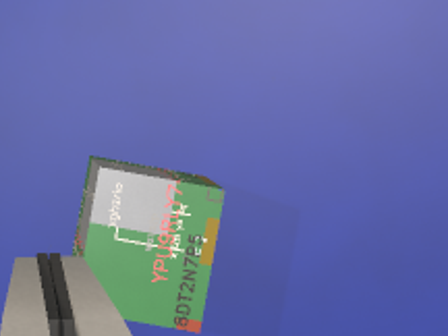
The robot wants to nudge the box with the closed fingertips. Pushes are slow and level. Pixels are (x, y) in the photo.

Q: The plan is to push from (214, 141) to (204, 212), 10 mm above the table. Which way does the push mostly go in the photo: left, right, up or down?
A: down

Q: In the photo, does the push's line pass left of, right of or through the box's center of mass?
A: Right of it

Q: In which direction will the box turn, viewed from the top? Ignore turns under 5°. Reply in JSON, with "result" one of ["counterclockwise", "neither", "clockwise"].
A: {"result": "clockwise"}
